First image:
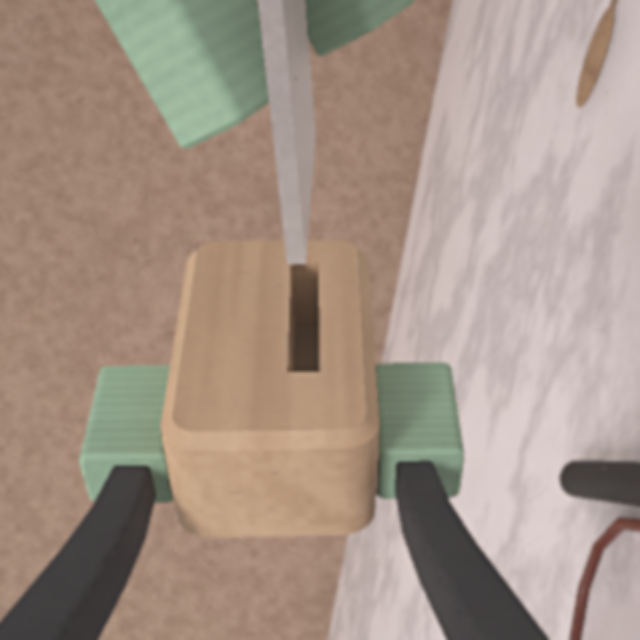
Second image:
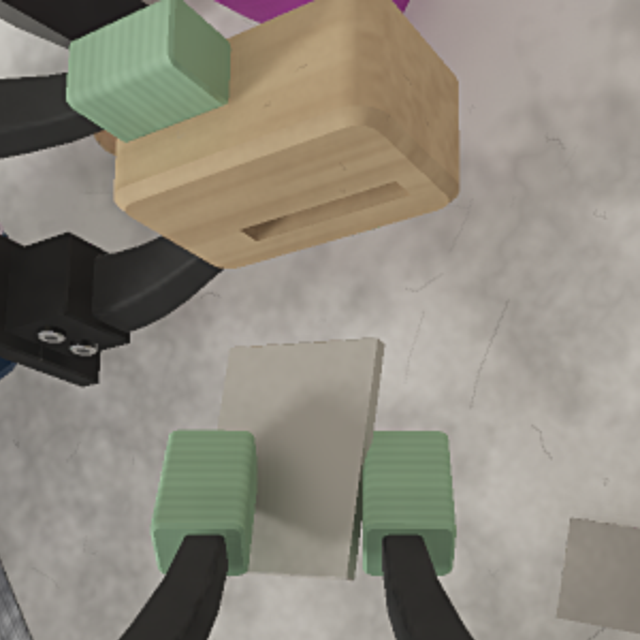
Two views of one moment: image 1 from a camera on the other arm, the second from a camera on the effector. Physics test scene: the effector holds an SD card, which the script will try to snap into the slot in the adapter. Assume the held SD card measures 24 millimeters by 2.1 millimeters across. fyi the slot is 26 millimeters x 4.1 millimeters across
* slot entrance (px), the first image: (304, 310)
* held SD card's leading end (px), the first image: (302, 197)
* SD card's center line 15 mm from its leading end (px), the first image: (292, 82)
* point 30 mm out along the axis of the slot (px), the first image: (296, 94)
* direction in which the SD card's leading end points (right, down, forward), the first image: [0.02, 0.60, 0.80]
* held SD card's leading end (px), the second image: (304, 344)
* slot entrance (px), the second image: (322, 213)
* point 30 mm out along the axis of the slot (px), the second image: (320, 420)
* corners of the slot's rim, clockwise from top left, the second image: (239, 230), (395, 181), (411, 194), (256, 241)
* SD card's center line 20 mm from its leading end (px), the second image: (284, 486)
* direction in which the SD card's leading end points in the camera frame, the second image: [0.12, -0.98, 0.16]
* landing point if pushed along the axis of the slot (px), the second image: (306, 219)
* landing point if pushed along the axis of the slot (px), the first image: (306, 323)
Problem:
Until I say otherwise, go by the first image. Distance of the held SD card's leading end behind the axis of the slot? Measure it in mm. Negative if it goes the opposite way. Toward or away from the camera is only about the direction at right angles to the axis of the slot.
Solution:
-2.9
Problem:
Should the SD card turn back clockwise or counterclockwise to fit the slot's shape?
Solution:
counterclockwise
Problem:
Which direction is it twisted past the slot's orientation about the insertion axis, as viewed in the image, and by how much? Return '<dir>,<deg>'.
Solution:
clockwise,3.0
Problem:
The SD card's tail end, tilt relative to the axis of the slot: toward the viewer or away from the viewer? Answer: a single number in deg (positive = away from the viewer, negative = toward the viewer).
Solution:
-6.9
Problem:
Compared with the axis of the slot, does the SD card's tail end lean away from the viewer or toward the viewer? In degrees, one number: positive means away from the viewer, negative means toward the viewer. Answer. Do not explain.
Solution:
-6.9
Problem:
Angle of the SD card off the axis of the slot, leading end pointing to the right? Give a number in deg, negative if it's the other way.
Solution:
2.5
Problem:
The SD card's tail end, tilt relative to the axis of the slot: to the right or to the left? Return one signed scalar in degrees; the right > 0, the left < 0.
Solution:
-2.5
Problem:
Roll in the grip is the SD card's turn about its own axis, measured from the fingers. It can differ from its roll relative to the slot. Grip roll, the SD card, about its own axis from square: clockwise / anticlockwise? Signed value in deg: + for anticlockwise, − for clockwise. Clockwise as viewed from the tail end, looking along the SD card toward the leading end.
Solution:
29.1
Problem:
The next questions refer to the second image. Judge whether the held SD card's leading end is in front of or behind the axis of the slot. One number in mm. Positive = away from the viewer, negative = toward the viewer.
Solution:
1.9
